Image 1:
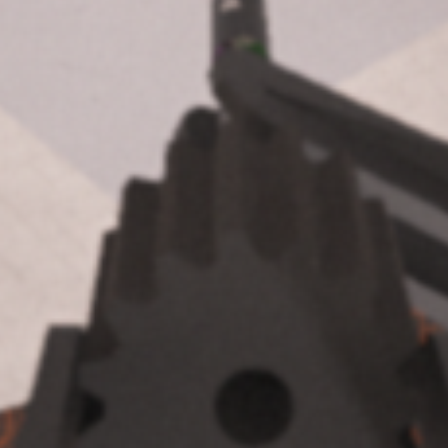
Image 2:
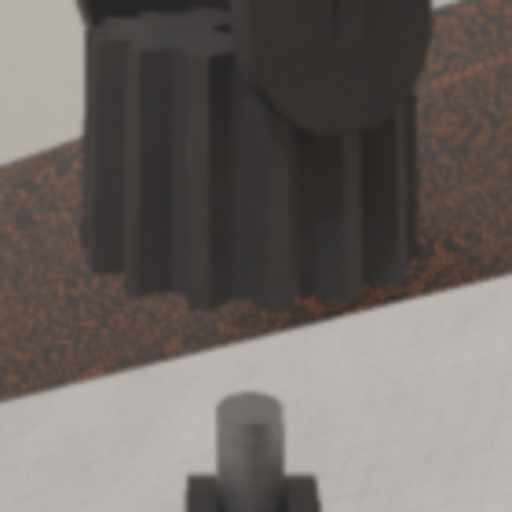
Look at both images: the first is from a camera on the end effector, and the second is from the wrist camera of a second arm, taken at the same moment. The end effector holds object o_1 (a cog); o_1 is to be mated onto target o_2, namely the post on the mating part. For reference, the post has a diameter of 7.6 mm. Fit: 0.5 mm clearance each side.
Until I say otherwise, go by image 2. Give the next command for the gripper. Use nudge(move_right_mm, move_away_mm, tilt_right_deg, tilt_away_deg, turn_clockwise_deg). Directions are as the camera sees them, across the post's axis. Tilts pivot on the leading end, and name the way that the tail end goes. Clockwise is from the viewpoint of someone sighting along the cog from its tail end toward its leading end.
nudge(0.0, 0.0, 0, 0, 0)
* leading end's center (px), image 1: (248, 266)
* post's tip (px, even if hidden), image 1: (245, 191)
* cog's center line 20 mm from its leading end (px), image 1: (253, 380)
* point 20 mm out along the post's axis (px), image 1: (249, 281)
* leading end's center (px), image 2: (249, 245)
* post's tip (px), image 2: (250, 407)
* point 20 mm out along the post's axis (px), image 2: (249, 218)
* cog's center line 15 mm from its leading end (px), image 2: (249, 108)
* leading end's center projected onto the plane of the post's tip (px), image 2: (250, 407)
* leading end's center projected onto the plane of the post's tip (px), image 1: (245, 191)
